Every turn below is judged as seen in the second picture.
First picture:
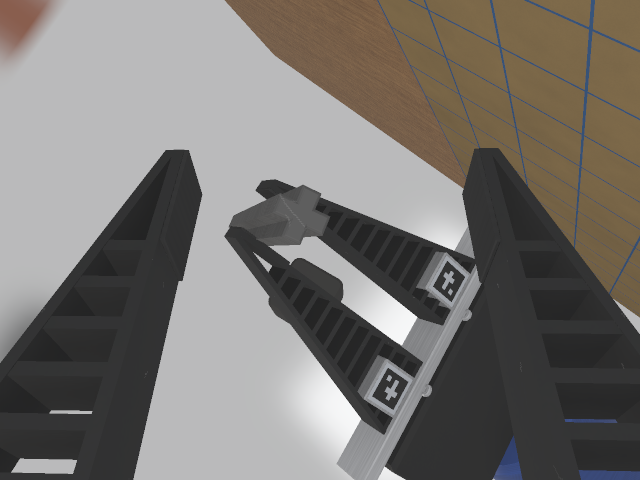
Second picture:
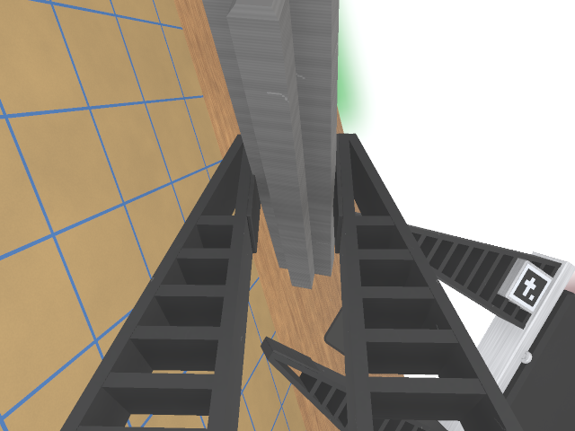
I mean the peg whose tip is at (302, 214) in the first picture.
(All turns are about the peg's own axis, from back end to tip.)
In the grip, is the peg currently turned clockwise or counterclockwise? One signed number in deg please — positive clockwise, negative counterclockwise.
11
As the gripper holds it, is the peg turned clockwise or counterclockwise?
Clockwise
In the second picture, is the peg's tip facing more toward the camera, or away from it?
Away
